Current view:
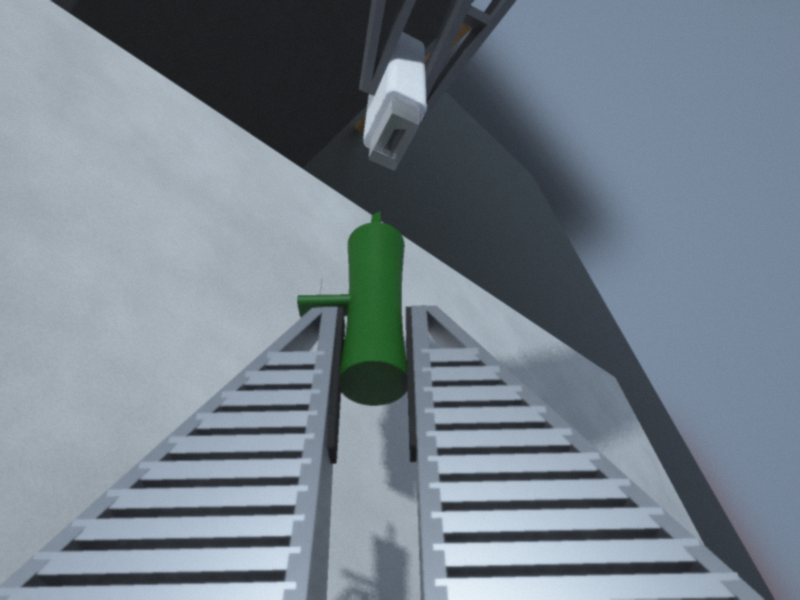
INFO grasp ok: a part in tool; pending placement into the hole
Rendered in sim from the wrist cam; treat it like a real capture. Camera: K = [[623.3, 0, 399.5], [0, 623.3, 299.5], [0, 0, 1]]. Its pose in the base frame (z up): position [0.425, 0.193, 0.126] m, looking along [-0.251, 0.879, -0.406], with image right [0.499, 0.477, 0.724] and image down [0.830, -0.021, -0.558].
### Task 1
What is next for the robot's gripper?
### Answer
Swing the part's rear end 2° left and 3° to the near side, pivoting on its tip. Roll it 27° clockwise, as seen from its rear end. Move the part 2 mm right and 11 mm to the near side. Then guide it straight in.
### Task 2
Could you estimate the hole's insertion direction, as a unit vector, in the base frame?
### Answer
[-0.74, 0.67, 0.09]
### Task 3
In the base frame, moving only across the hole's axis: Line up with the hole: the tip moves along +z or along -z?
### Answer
+z
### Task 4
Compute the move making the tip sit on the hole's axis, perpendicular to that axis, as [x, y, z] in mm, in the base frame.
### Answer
[-3.1, -4.7, 9.4]
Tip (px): [376, 225]
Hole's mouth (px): [393, 142]
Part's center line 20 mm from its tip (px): [375, 300]
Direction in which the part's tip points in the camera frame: [-0.02, -0.72, 0.70]
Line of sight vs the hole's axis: 28°
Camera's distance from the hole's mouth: 12.5 cm
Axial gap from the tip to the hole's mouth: 13 mm
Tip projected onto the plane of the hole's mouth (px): [379, 189]
